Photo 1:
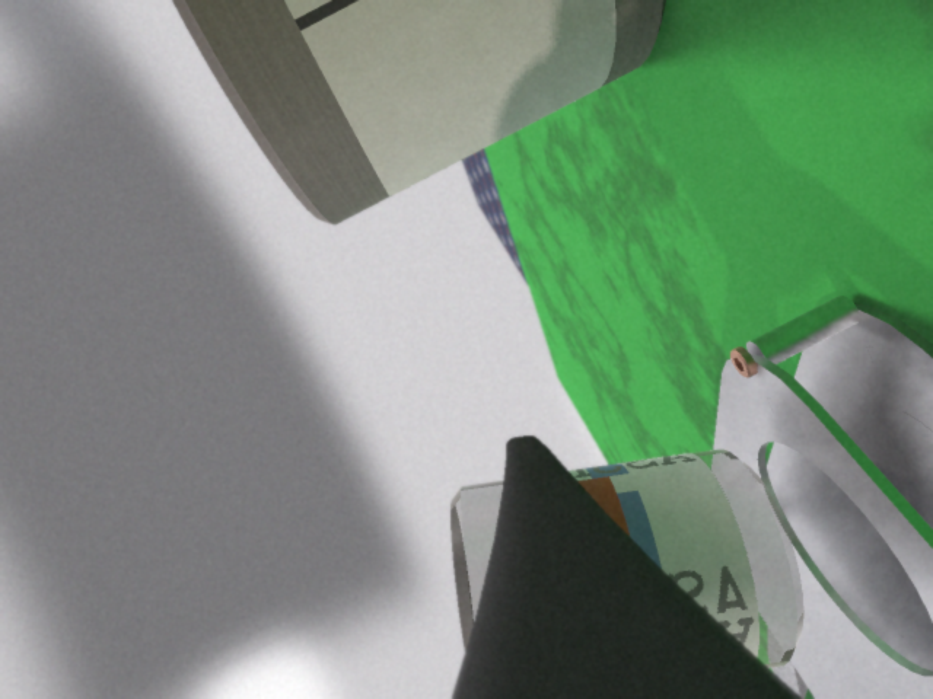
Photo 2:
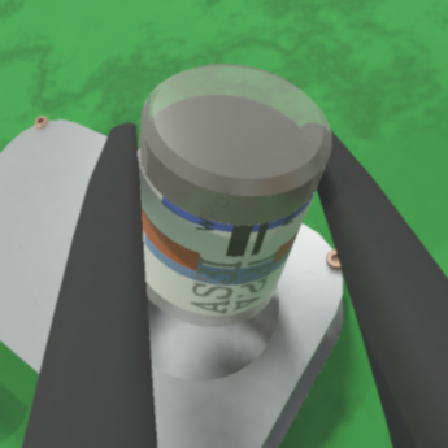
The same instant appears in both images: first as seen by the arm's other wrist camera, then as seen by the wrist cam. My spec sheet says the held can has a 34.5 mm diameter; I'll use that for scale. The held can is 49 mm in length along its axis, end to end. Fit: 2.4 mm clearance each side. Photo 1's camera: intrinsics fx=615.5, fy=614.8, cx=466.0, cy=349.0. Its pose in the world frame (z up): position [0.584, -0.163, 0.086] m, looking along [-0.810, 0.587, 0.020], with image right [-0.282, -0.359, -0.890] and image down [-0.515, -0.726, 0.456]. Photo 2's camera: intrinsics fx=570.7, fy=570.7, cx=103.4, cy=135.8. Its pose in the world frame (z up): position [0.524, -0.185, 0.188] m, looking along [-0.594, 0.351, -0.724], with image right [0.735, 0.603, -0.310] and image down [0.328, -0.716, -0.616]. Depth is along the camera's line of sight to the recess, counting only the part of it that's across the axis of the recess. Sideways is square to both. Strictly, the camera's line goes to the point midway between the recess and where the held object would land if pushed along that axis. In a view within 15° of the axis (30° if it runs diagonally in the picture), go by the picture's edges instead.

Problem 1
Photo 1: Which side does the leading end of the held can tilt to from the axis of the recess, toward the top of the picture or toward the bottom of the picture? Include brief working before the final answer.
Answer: Leading end at (754, 550)
30 mm back along its center line: (576, 575)
If it were straight, that would be at (593, 630)
The difference has a component of 55.4 px toward the top of the picture
At about 6.51 px/mm, that's 55.4 / 6.51 = 8.5 mm
Its back end leans asin(8.5 / 30) = 16° that way, so its leading end points toward the bottom of the picture
=> Down
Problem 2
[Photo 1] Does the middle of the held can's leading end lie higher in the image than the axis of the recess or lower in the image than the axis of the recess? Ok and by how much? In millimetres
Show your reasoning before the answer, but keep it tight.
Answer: Leading end at (754, 550), recess at (835, 550)
Gap along the axis ≈ 11.0 mm
Pushed straight in, it lands at (813, 520)
Its miss has a component of 37.3 px toward the top of the picture
Scale that way ≈ 6.96 px/mm
Offset = 37.3 / 6.96 = 5.4 mm
=> 5.4 mm higher
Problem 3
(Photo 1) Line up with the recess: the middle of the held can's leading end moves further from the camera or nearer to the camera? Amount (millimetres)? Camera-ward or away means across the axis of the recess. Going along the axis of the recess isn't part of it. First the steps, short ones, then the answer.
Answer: Photo 1: leading end at (754, 550), recess at (835, 550)
Photo 2: leading end at (203, 264), recess at (198, 300)
Let g be the gap along the axis, d the offset away from photo 1's camera, and s the offset downward in photo 1
s ≈ -5.4 mm
In photo 1 it looks 10.5 mm out along the axis: 0.95 g + 0.3 d + 0.01 s = 10.5
In photo 2 it looks 7.1 mm out along the axis: 0.43 g + 0.82 d - 0.38 s = 7.1
Solving: g = 11.0 mm, d = 0.4 mm
=> 0.4 mm nearer
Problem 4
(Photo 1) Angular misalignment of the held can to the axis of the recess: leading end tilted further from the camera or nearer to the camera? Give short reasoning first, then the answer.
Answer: If it were straight, the held can would be seen about 78° from end-on
It's seen about 70° from end-on
Its back end leans 78 - 70 = 8° nearer to the camera, so its leading end points further from the camera
=> Further
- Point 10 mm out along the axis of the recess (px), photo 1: (780, 578)
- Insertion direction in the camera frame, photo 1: [0.89, -0.46, -0.02]
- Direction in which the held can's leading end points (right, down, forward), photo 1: [0.99, -0.15, -0.02]
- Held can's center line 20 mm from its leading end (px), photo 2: (214, 213)
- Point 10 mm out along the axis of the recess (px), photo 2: (190, 283)
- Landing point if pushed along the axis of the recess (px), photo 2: (211, 283)
